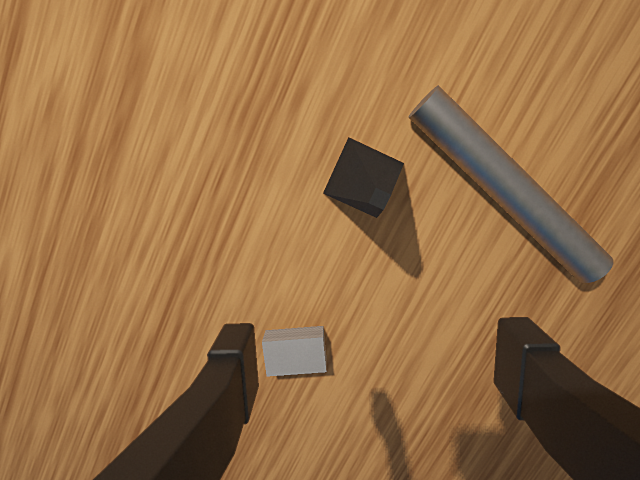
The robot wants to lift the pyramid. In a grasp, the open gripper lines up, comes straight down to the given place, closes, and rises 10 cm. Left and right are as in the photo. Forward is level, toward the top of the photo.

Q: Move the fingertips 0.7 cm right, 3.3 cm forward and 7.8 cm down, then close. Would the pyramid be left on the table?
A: No.
